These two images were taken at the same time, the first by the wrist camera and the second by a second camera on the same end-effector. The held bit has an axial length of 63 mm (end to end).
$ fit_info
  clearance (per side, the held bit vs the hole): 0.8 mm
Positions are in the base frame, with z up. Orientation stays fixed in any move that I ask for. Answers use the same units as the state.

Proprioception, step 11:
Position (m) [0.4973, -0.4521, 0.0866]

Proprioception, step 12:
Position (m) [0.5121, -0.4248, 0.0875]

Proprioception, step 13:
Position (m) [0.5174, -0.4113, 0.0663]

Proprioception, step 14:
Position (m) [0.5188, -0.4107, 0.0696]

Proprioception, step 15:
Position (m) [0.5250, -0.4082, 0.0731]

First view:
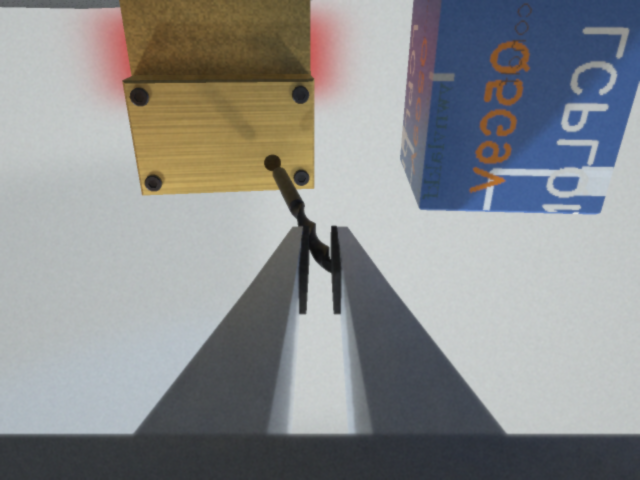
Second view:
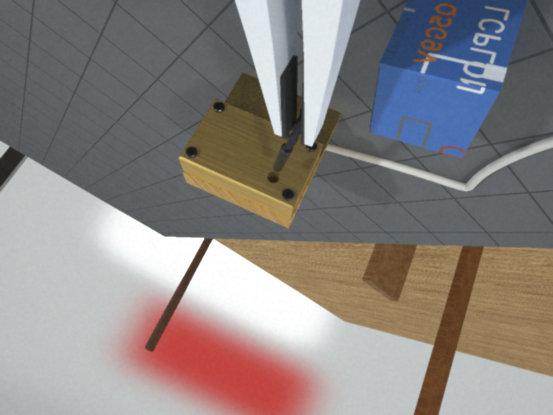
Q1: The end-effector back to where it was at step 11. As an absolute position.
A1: [0.4973, -0.4521, 0.0866]
